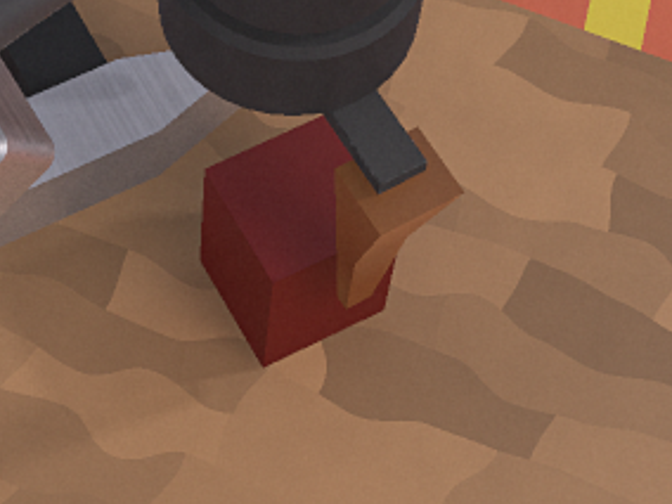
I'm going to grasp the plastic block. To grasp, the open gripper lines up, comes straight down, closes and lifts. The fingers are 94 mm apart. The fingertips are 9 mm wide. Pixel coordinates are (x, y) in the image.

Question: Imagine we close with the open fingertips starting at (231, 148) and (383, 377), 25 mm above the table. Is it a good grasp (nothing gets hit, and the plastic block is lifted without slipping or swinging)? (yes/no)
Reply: yes
